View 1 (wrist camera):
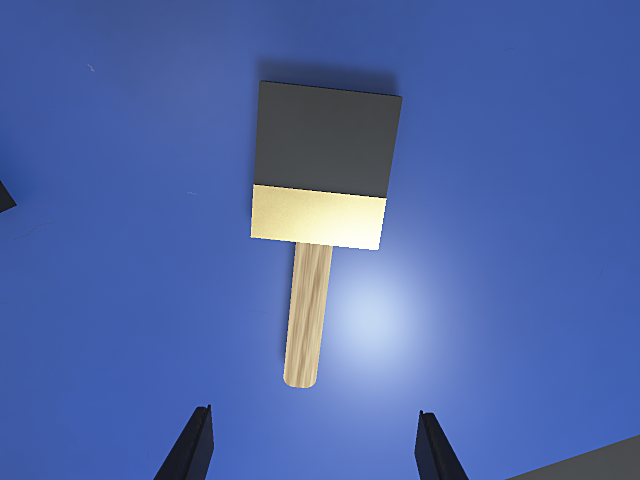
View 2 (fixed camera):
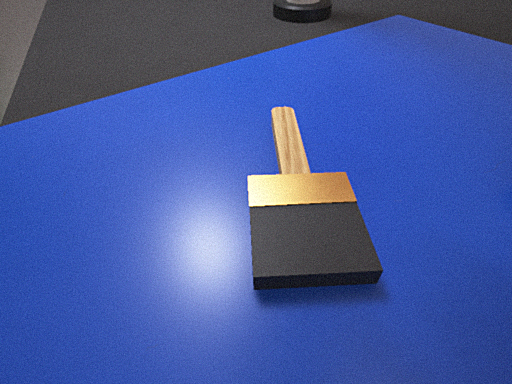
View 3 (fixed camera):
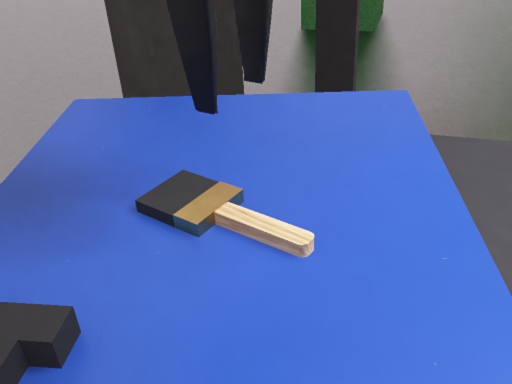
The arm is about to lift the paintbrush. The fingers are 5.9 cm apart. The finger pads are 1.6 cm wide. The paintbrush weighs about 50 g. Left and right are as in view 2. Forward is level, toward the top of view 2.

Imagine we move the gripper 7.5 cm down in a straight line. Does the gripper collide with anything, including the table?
No
